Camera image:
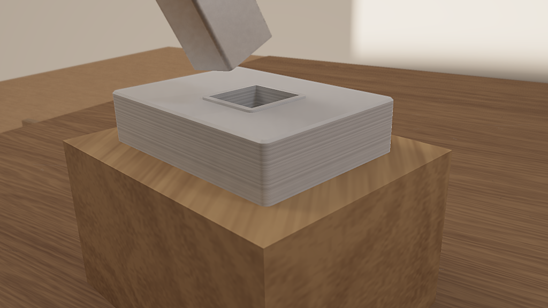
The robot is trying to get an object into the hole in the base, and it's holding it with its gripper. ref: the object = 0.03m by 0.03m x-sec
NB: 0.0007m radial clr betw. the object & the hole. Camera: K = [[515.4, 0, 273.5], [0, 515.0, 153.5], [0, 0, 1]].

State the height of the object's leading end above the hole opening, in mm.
21.4 mm
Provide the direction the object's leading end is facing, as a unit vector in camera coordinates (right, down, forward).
[0.40, 0.76, 0.52]
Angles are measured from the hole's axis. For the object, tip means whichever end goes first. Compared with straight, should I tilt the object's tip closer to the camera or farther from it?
Closer to the camera.
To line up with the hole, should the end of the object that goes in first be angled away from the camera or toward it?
toward
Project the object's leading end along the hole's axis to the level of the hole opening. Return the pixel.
(234, 97)
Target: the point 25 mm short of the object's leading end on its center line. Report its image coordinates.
(208, 4)
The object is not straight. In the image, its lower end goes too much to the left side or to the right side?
right
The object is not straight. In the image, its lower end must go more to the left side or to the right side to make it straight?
left
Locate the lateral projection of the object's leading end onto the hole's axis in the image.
(252, 51)
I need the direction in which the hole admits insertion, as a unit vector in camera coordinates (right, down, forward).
[0.02, 0.93, 0.36]
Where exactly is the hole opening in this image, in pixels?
(254, 95)
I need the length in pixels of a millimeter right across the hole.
2.0
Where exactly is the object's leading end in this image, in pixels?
(232, 52)
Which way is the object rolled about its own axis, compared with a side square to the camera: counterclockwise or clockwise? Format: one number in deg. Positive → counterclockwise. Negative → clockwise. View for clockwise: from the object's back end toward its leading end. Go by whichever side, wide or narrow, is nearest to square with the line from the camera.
33
